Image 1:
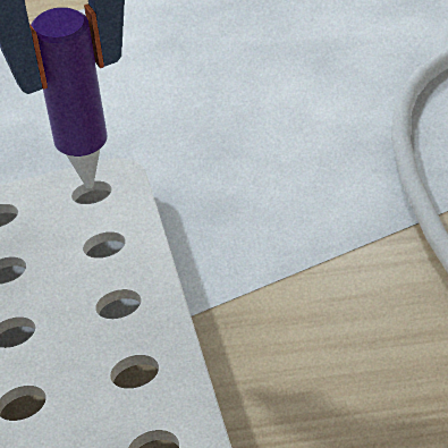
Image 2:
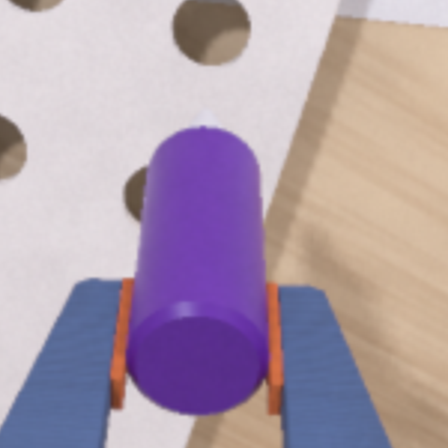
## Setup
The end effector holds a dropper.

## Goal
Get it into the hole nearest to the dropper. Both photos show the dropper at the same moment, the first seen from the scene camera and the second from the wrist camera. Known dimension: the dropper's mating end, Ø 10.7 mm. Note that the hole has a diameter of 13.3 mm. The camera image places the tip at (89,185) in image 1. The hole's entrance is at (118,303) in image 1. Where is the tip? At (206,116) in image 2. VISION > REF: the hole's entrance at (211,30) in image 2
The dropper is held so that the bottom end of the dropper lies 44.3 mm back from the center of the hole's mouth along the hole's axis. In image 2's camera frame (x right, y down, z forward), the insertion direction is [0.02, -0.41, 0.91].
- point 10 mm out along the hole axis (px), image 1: (111,277)
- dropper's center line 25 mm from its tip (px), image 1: (76,116)
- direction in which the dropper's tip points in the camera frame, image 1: [-0.02, 0.71, 0.70]
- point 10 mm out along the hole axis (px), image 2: (210,41)
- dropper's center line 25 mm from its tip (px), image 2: (202,209)
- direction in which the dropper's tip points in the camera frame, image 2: [0.02, -0.58, 0.81]
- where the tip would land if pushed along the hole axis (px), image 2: (209,52)
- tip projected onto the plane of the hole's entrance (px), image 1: (122,310)
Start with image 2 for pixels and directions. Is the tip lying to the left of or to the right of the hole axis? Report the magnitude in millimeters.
left, 0.3 mm
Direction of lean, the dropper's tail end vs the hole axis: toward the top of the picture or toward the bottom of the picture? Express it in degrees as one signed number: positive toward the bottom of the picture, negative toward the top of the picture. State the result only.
12
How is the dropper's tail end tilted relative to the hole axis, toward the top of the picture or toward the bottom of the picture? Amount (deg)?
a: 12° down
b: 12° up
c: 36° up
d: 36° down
a
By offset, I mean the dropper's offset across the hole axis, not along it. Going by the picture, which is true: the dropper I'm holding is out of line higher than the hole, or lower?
lower
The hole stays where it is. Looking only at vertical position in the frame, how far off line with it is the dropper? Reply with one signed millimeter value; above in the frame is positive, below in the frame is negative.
-3.7 mm
